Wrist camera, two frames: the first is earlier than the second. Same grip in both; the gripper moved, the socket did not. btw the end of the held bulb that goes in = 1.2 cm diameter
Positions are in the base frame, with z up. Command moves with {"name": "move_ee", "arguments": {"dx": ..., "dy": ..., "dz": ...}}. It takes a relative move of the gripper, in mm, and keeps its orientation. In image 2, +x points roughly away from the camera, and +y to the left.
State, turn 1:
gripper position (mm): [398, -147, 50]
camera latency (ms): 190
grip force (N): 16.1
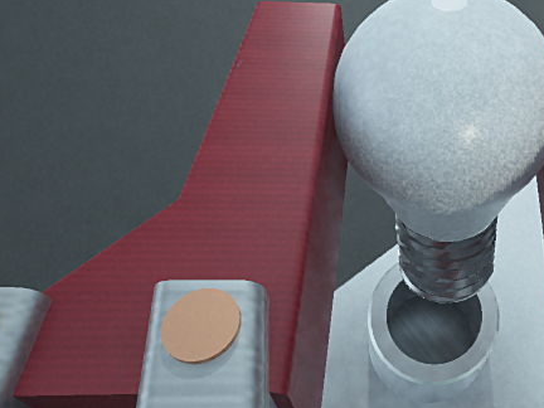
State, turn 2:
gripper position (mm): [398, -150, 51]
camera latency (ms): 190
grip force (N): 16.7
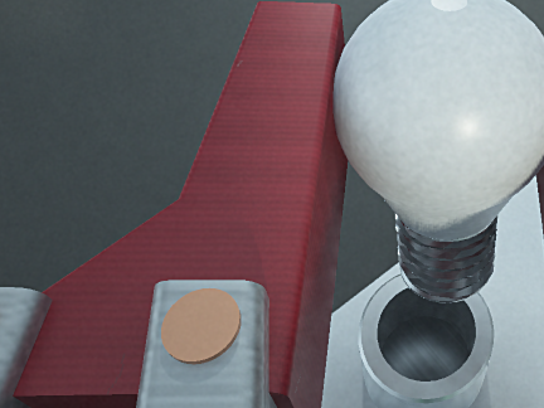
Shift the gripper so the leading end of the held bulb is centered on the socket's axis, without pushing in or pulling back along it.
{"name": "move_ee", "arguments": {"dx": -4, "dy": 1, "dz": 0}}
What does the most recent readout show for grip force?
16.7 N
